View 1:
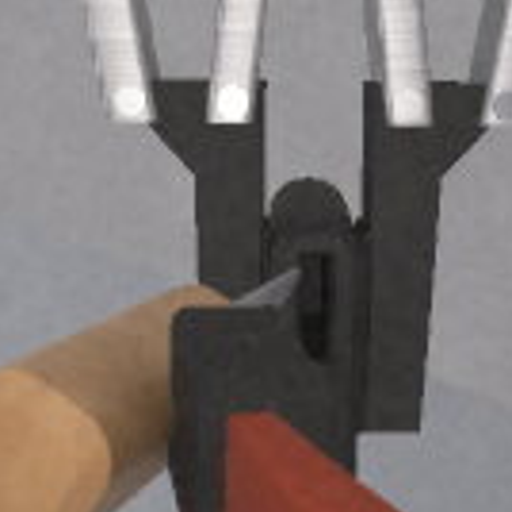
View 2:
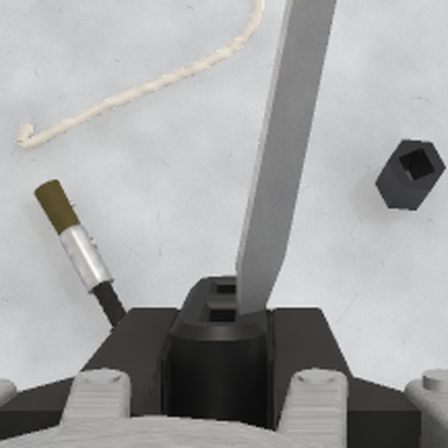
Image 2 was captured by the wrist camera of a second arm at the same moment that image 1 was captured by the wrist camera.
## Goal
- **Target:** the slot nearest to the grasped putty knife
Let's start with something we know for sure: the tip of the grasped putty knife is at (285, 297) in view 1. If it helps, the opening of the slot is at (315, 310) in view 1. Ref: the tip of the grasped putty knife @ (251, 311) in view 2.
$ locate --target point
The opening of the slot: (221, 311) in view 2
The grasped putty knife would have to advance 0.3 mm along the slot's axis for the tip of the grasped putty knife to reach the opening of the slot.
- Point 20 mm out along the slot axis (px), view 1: (319, 341)
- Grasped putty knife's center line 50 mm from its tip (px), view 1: (211, 346)
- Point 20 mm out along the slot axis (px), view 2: (221, 179)
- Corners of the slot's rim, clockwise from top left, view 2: (210, 302), (236, 302), (233, 321), (204, 321)
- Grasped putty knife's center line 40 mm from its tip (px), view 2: (303, 44)
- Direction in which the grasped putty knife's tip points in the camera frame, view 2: [-0.19, 0.97, 0.15]
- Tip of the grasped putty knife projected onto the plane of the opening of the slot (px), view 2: (251, 313)
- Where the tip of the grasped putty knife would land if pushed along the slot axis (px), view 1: (285, 297)

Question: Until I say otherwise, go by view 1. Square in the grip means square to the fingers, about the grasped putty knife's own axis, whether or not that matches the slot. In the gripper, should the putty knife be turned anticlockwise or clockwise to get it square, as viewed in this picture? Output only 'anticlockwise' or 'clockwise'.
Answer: anticlockwise

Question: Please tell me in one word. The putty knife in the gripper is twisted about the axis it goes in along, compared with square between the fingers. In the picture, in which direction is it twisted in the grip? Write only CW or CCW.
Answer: CW

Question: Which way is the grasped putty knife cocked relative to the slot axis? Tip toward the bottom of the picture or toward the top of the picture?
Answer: Down

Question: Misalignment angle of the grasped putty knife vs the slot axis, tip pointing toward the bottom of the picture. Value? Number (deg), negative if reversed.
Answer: 4.6

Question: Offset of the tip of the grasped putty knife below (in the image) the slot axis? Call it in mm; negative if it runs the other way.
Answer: -2

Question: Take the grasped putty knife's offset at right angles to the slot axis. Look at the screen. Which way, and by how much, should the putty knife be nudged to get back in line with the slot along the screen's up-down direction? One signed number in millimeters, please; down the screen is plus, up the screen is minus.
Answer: +2 mm

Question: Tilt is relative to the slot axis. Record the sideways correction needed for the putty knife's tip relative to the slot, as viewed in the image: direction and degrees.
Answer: Left, 11.0°

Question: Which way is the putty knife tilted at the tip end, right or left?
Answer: Right

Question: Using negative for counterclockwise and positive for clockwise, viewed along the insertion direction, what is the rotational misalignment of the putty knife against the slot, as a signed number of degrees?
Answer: +31.7°

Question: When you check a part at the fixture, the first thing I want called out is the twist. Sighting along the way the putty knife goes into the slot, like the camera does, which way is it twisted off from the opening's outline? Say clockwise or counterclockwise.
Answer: clockwise
